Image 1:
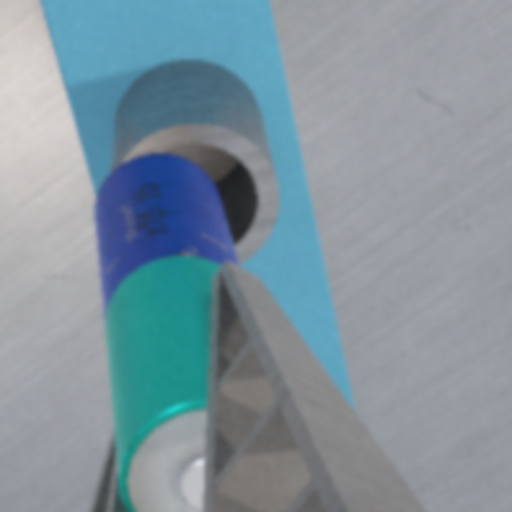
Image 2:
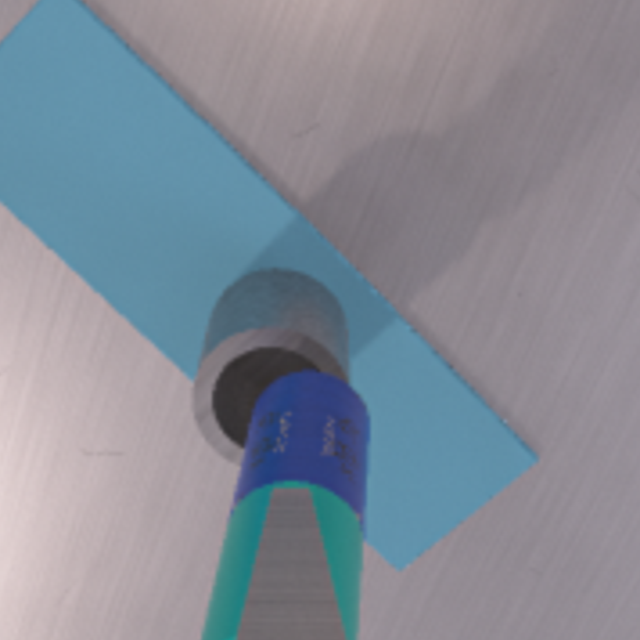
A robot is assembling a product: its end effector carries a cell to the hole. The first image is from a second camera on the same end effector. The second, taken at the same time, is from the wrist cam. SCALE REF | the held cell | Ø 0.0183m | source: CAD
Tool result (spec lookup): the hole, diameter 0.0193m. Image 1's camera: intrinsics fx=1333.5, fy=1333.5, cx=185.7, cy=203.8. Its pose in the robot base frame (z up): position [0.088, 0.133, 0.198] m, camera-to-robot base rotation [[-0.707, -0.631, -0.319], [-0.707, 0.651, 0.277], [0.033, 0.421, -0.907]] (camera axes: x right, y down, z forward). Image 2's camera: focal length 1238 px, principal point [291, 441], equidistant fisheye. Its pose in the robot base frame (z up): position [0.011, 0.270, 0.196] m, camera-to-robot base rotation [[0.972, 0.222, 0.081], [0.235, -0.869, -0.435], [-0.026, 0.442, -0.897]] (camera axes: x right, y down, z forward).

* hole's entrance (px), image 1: [195, 202]
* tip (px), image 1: [157, 209]
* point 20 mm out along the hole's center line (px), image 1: [200, 263]
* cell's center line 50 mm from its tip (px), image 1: [194, 397]
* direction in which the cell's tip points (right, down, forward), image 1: [-0.10, -0.41, 0.91]
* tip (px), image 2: [311, 423]
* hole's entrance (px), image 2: [271, 402]
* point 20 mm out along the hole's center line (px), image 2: [265, 459]
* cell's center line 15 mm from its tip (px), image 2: [304, 472]
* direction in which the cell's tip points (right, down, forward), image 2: [0.08, -0.48, 0.88]
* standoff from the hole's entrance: 8.8 mm
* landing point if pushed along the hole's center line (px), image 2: [311, 400]
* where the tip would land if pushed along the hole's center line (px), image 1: [156, 185]
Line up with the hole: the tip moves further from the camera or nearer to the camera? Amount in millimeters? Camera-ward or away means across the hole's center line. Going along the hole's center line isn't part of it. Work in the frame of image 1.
further, 3.3 mm
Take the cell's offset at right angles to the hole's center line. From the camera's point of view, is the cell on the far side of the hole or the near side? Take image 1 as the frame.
The near side
